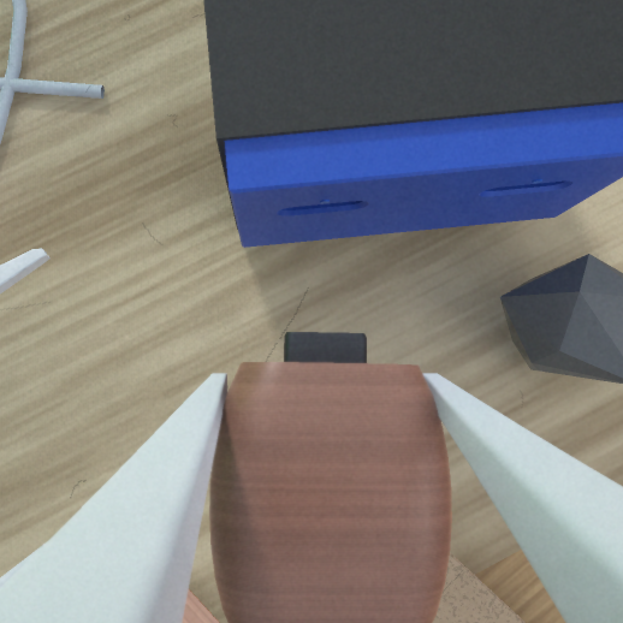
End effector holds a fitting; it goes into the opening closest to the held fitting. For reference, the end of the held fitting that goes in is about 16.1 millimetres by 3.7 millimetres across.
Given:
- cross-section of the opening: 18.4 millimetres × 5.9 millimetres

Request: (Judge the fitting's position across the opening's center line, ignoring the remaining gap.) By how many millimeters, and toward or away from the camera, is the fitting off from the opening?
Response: 13.2 mm toward the camera.

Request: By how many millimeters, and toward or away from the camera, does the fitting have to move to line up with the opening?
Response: 13.2 mm away from the camera.

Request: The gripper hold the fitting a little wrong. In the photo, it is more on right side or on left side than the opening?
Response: Left side

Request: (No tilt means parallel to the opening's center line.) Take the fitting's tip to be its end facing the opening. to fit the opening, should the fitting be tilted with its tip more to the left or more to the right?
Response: left

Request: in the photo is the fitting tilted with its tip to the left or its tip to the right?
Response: right

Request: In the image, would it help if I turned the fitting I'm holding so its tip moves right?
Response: No
